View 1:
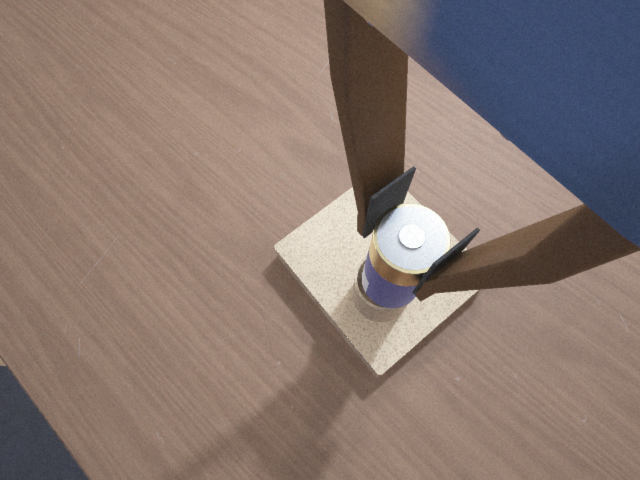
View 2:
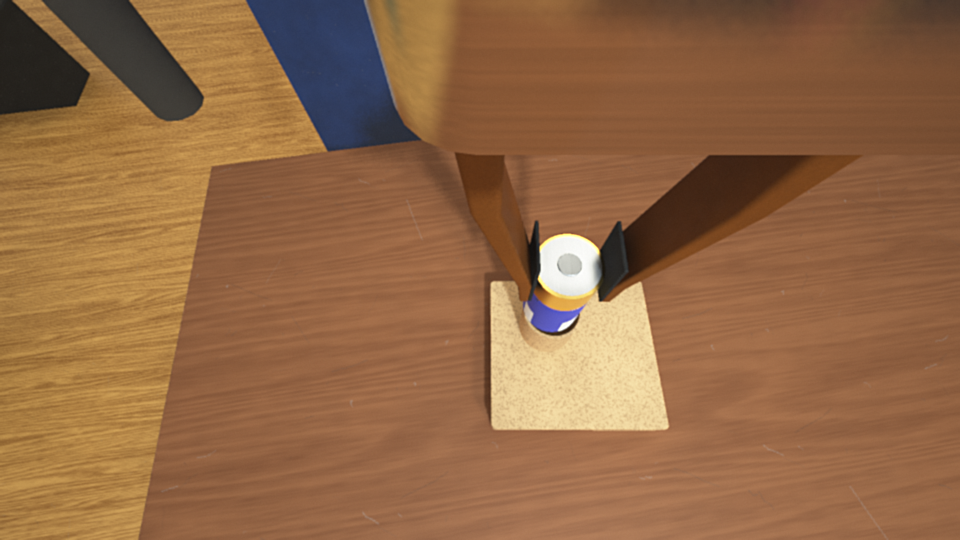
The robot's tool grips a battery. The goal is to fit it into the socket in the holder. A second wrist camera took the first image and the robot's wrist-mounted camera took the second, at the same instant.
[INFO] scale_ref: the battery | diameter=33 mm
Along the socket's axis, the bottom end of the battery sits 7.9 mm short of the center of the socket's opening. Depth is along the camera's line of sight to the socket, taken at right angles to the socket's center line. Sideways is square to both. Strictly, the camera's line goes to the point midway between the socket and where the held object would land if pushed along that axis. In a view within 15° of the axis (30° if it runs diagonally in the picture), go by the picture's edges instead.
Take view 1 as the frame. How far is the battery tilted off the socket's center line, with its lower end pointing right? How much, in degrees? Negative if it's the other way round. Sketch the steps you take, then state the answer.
Lower end at (390, 279)
50 mm back along its center line: (407, 246)
If it were straight, that would be at (403, 248)
The difference has a component of 2.2 px right
At about 2.25 px/mm, that's 2.2 / 2.25 = 1.0 mm
Its tail end leans asin(1.0 / 50) = 1° that way, so its lower end points left
Final answer: -1
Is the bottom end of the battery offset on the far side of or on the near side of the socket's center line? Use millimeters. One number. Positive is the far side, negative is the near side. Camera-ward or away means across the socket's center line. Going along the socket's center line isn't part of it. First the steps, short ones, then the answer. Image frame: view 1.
View 1: lower end at (390, 279), socket at (385, 279)
View 2: lower end at (549, 305), socket at (553, 309)
Let g be the gap along the axis, d the offset away from view 1's camera, and s the offset to the right in view 1
s ≈ 2.7 mm
In view 1 it looks 0.8 mm out along the axis: 0.3 g + 0.95 d - 0.02 s = 0.8
In view 2 it looks 1.6 mm out along the axis: 0.36 g - 0.53 d - 0.77 s = 1.6
Solving: g = 7.9 mm, d = -1.6 mm
Final answer: -1.6
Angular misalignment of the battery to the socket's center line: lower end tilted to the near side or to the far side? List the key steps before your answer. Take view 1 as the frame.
If it were straight, the battery would be seen about 18° from end-on
It's seen about 20° from end-on
Its tail end leans 20 - 18 = 2° to the far side, so its lower end points to the near side
Final answer: Near side
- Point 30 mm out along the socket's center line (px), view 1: (392, 263)
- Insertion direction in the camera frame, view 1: [0.05, 0.37, 0.93]
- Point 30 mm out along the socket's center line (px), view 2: (561, 292)
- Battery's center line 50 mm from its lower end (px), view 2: (565, 274)
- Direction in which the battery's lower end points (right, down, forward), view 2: [0.02, 0.39, 0.92]
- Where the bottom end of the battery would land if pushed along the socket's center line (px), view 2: (548, 309)
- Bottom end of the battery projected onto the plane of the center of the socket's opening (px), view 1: (389, 283)
